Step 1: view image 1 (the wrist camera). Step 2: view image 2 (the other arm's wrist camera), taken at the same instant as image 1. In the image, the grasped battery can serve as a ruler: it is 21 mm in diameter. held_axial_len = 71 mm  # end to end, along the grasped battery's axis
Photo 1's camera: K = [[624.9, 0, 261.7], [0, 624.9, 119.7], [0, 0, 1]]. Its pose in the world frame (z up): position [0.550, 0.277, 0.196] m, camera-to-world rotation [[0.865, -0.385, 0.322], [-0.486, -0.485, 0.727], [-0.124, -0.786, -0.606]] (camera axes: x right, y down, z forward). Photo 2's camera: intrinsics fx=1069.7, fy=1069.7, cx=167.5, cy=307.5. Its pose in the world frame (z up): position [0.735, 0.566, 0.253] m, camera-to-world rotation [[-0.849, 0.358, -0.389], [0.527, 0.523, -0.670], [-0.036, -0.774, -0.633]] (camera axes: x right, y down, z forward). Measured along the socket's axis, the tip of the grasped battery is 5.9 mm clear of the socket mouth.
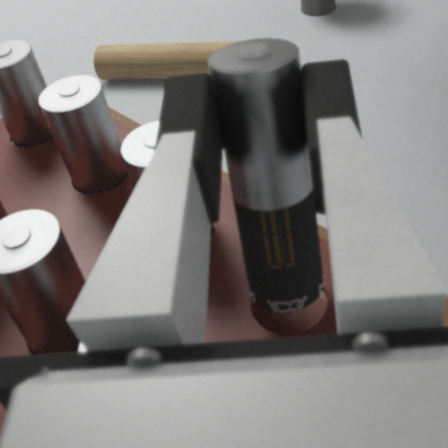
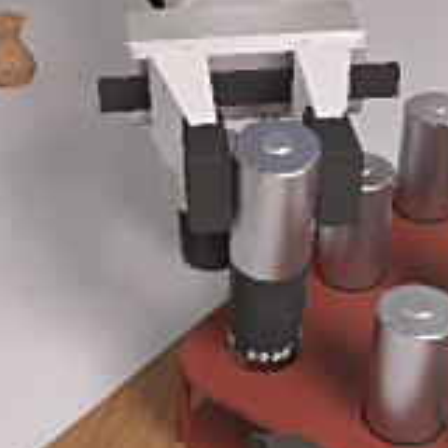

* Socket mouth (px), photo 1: [288, 300]
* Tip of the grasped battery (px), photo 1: [286, 285]
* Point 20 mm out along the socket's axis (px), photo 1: [281, 254]
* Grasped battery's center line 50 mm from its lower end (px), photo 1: [264, 130]
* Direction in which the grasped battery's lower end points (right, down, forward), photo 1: [0.13, 0.88, 0.46]
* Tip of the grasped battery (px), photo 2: [264, 332]
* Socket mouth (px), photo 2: [263, 347]
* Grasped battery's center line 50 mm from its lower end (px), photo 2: [273, 206]
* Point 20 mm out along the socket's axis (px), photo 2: [265, 293]
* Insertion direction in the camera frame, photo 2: [0.04, 0.77, 0.63]
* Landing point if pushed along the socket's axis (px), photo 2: [263, 348]
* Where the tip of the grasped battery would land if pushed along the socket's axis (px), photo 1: [288, 298]
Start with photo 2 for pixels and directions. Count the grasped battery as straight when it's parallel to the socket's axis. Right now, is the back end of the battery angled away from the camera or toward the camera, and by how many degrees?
Toward the camera, 10 degrees
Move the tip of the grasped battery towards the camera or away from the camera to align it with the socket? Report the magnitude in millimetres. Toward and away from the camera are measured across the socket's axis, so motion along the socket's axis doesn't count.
Away, 0.5 mm
